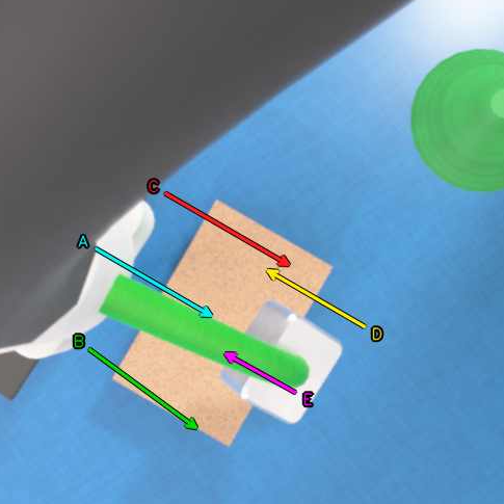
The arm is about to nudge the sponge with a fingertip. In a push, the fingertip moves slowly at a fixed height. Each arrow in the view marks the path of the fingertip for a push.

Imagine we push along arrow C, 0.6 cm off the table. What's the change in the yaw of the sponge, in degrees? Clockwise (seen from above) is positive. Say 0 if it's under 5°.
37
